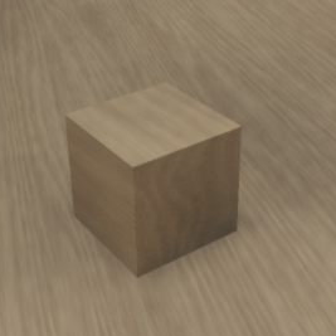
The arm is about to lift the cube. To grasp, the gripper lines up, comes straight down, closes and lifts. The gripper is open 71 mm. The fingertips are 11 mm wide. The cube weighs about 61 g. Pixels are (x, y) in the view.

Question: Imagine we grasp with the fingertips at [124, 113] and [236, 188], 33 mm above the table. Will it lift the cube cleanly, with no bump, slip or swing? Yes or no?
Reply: Yes
